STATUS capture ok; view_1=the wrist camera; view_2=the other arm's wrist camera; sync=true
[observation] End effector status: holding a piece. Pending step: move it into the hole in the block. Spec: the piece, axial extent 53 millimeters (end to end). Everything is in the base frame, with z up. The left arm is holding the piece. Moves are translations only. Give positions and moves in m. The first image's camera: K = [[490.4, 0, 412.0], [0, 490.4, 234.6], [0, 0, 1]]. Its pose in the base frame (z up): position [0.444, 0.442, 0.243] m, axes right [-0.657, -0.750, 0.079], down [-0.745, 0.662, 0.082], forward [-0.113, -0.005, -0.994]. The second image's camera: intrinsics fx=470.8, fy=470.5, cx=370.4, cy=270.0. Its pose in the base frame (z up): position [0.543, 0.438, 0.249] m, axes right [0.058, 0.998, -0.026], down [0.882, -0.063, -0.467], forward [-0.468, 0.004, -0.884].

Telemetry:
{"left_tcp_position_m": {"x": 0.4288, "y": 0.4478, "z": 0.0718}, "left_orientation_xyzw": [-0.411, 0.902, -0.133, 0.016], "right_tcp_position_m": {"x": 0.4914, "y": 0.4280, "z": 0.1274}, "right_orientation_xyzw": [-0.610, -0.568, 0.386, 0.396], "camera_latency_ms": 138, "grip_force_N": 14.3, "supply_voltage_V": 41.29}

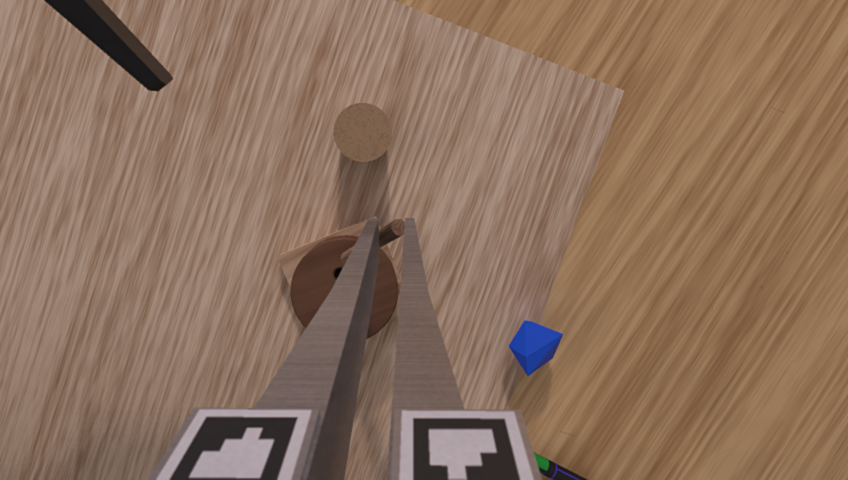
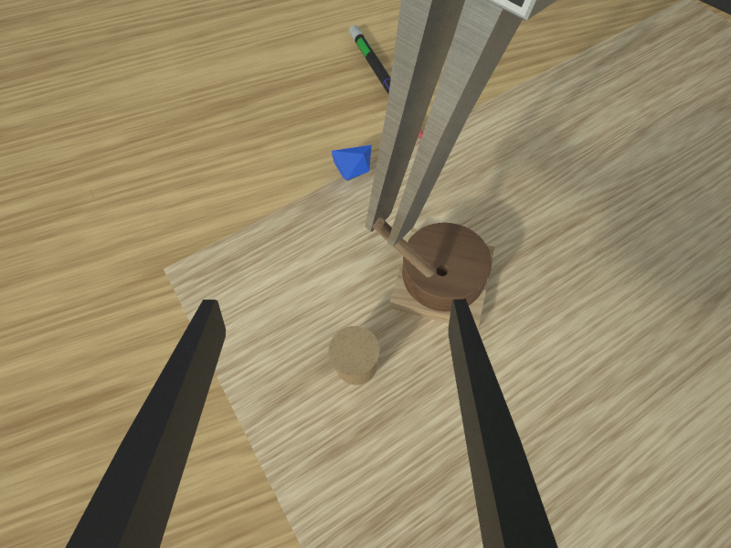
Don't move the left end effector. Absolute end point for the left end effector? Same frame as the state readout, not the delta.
{"x": 0.4288, "y": 0.4478, "z": 0.0718}
